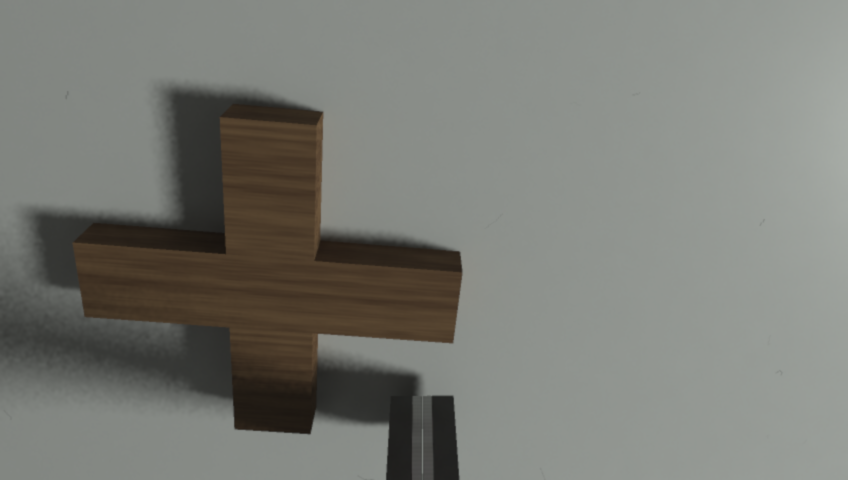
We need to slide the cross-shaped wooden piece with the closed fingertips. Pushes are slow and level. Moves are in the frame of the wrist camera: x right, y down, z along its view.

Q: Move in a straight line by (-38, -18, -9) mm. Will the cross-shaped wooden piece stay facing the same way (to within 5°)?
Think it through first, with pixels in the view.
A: The push goes from (422, 420) to (270, 357).
In the view, it goes mostly left.
The center of mass is at (275, 283).
The push's line passes below the center of mass.
Pushing left, below the center of mass, turns it clockwise.
Answer: No
